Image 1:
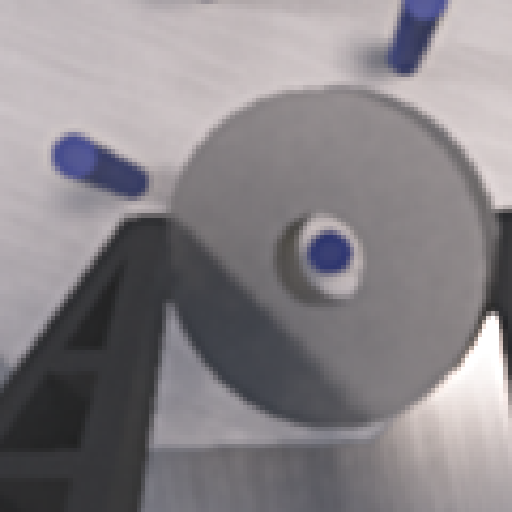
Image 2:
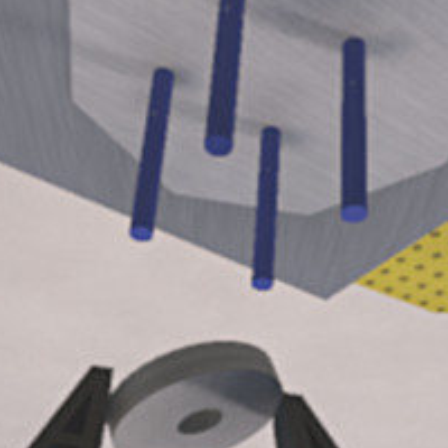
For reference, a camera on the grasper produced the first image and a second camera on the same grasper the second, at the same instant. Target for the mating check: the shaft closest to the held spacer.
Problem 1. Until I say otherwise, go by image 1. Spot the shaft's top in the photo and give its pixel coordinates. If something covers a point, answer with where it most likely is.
(330, 252)
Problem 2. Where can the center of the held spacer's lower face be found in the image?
(340, 252)
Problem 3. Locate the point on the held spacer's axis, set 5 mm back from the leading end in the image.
(323, 259)
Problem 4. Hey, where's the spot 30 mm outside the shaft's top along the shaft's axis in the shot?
(330, 249)
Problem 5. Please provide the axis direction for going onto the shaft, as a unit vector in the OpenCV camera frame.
[-0.01, 0.01, 1.00]
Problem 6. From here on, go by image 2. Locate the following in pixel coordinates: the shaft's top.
(218, 146)
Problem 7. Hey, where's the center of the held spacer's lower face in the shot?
(190, 393)
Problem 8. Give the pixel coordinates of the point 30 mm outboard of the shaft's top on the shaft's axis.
(208, 254)
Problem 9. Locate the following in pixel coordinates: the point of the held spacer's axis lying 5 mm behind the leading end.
(197, 415)
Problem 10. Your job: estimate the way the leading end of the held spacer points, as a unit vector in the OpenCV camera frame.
[-0.30, -0.83, 0.47]
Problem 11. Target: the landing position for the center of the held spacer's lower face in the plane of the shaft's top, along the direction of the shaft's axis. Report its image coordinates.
(214, 143)
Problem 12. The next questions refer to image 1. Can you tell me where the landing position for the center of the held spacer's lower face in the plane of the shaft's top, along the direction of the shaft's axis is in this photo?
(337, 257)
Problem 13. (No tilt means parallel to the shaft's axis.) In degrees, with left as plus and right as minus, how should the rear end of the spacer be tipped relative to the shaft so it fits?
-21°
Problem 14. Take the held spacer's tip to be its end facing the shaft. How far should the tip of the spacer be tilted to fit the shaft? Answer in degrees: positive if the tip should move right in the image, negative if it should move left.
-21°
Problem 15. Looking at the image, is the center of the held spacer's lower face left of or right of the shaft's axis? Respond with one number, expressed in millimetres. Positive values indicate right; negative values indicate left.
1
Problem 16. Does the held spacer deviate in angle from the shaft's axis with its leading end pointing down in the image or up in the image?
Up
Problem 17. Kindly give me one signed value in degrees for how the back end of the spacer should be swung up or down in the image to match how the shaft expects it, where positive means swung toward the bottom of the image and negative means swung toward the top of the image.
-9°
